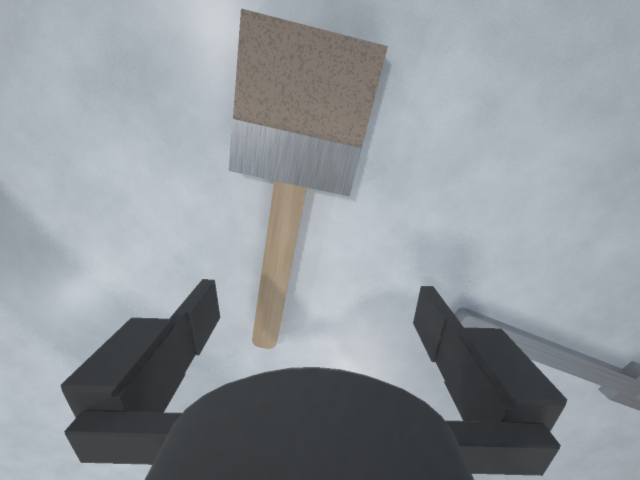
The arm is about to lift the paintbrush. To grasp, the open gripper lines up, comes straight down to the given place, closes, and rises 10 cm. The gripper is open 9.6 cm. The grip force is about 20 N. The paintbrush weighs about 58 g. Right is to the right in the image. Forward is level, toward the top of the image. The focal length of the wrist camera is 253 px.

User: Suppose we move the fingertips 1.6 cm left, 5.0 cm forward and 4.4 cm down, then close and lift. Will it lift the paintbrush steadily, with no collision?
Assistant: Yes

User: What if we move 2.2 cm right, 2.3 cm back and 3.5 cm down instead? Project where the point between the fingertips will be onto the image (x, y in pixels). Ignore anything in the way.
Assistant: (353, 299)

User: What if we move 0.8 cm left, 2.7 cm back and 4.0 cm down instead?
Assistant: (305, 298)

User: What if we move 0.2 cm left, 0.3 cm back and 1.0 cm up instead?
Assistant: (311, 320)

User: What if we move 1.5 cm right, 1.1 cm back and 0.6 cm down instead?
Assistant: (346, 312)

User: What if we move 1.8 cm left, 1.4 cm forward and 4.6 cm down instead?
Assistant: (289, 239)

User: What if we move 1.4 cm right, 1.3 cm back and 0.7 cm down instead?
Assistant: (343, 314)
